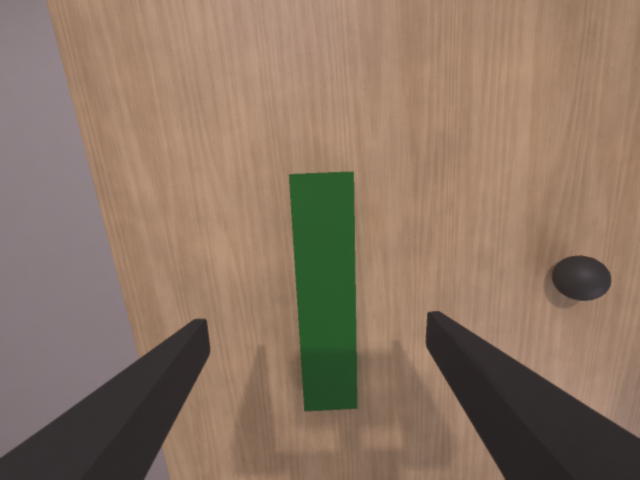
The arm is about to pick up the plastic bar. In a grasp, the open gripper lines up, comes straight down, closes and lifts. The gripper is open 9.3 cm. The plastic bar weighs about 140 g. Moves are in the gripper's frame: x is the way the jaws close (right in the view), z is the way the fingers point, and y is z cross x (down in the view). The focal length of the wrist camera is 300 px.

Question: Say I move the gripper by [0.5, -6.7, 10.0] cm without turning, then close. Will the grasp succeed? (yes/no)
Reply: yes

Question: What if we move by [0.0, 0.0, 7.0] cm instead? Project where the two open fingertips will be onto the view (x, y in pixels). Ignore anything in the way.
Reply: [245, 276] and [387, 272]

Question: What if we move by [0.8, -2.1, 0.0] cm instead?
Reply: [222, 288] and [447, 281]

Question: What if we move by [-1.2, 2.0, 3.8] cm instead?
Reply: [215, 329] and [379, 324]
